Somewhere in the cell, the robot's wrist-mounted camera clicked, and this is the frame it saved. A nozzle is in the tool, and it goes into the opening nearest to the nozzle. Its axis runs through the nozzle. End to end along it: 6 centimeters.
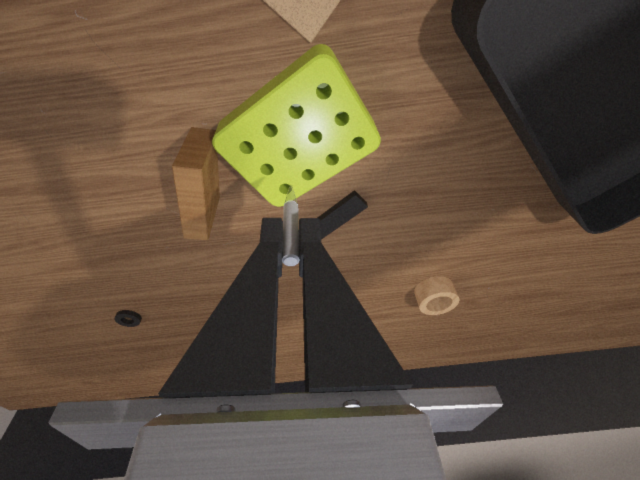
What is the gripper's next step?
It's lined up and straight, so guide it straight in.
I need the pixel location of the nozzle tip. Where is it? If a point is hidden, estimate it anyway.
[290, 185]
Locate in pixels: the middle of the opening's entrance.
[290, 153]
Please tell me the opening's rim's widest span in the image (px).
14
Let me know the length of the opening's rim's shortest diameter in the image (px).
13
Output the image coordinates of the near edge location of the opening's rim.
[290, 147]
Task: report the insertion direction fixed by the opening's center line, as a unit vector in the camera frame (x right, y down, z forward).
[-0.06, -0.70, 0.72]
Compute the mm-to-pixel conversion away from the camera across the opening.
1.4
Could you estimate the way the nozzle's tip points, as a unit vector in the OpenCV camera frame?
[-0.06, -0.70, 0.72]
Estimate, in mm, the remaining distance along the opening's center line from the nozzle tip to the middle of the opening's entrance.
36.1 mm
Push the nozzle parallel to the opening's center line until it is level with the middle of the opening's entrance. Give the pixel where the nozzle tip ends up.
[291, 154]
